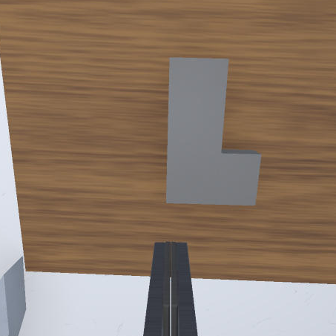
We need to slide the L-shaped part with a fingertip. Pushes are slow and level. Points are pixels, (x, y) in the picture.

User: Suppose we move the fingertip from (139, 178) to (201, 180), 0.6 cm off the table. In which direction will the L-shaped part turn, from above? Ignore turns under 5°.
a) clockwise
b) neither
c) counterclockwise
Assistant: c

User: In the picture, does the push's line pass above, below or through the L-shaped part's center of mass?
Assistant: Below it

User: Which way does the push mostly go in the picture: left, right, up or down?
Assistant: right
